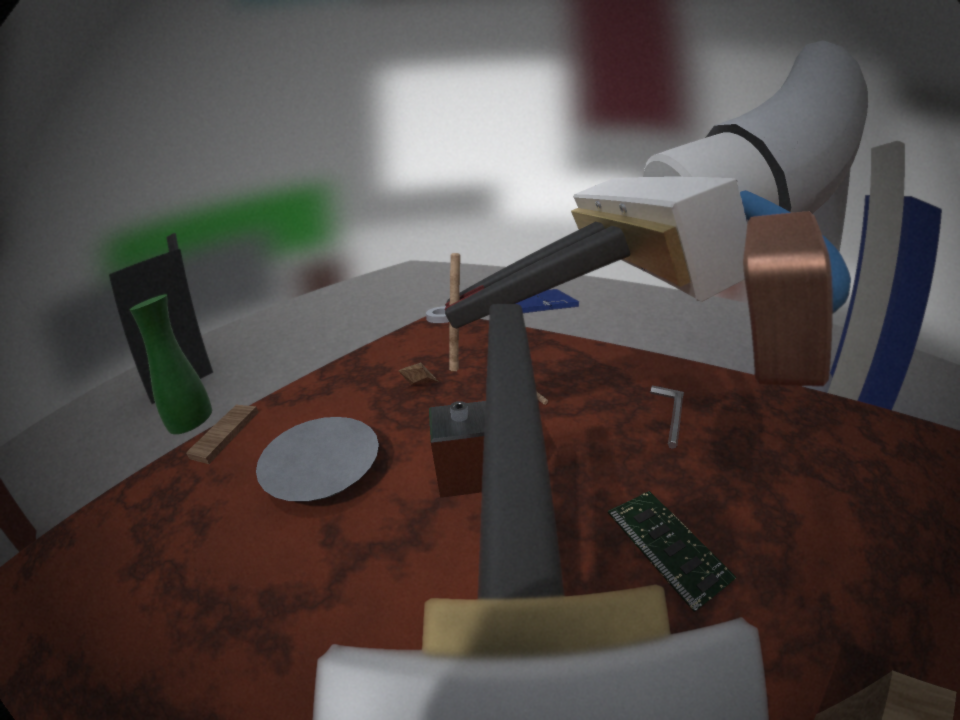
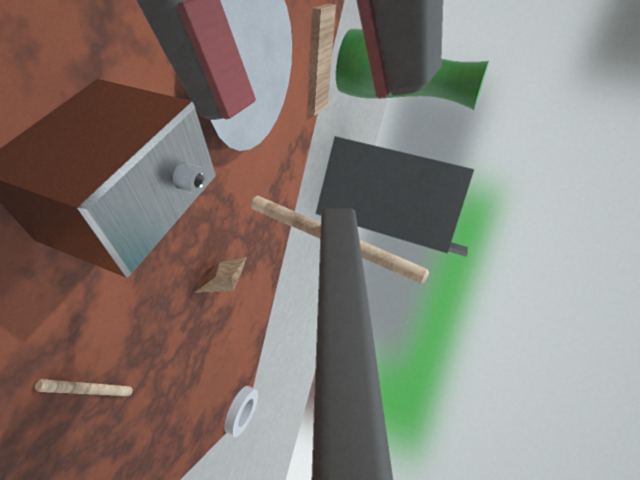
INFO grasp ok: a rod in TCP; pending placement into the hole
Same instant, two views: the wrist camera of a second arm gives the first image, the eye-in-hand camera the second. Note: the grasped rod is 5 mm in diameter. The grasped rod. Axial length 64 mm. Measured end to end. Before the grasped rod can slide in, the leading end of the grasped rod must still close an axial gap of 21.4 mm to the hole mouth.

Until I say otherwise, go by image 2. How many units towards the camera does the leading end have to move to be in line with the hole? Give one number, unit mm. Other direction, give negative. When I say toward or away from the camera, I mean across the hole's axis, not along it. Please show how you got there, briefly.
Image 2: leading end at x=253, y=201, hole at x=199, y=180
Image 1: leading end at x=453, y=370, hole at x=458, y=405
Let g be the gap along the axis, d the offset away from image 2's camera, and s the offset downward in image 2
s ≈ 1.5 mm
In image 2 it looks 19.4 mm out along the axis: 0.83 g + 0.56 d = 19.4
In image 1 it looks -0.8 mm across the axis (right is positive): -0.66 d + 0.75 s = -0.8
Solving: g = 21.4 mm, d = 2.9 mm
Answer: 2.9
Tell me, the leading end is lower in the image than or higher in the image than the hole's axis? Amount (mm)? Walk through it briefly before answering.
Leading end at x=253, y=201, hole at x=199, y=180
Gap along the axis ≈ 21.4 mm
Pushed straight in, it lands at x=202, y=186
Its miss has a component of 4.0 px down in the image
Scale that way ≈ 2.77 px/mm
Offset = 4.0 / 2.77 = 1.4 mm
Answer: 1.4 mm lower
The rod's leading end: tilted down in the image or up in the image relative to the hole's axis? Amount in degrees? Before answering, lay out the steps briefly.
Leading end at x=253, y=201
50 mm back along its center line: x=384, y=259
If it were straight, that would be at x=390, y=243
The difference has a component of 17.1 px down in the image
At about 3.16 px/mm, that's 17.1 / 3.16 = 5.4 mm
Its tail end leans asin(5.4 / 50) = 6° that way, so its leading end points up in the image
Answer: 6 degrees up
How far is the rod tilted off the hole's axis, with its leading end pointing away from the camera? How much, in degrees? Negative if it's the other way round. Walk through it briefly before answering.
If it were straight, the rod would be seen about 63° from end-on
It's seen about 63° from end-on
Its tail end leans 63 - 63 = 0°
Answer: 0
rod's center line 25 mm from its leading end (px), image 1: x=454, y=327
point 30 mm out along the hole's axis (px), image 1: x=454, y=358
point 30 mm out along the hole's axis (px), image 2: x=273, y=203
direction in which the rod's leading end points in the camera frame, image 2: [-0.87, -0.39, 0.29]
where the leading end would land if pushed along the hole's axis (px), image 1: x=457, y=403
